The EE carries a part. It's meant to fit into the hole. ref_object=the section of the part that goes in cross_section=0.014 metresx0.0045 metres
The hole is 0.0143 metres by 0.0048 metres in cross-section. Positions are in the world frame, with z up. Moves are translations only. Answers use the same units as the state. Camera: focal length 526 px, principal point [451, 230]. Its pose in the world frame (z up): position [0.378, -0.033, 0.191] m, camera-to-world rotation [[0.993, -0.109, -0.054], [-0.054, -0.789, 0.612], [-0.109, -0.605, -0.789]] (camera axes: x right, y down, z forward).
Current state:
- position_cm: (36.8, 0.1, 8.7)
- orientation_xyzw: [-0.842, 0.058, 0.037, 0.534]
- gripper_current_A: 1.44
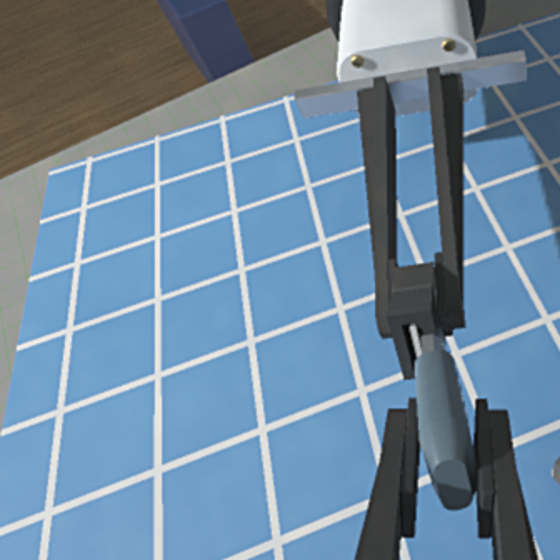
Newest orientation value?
[-0.842, 0.058, 0.037, 0.534]
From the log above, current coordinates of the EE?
(36.8, 0.1, 8.7)
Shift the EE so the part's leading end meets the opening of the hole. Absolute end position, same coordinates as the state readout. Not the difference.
(36.3, 0.7, 8.1)
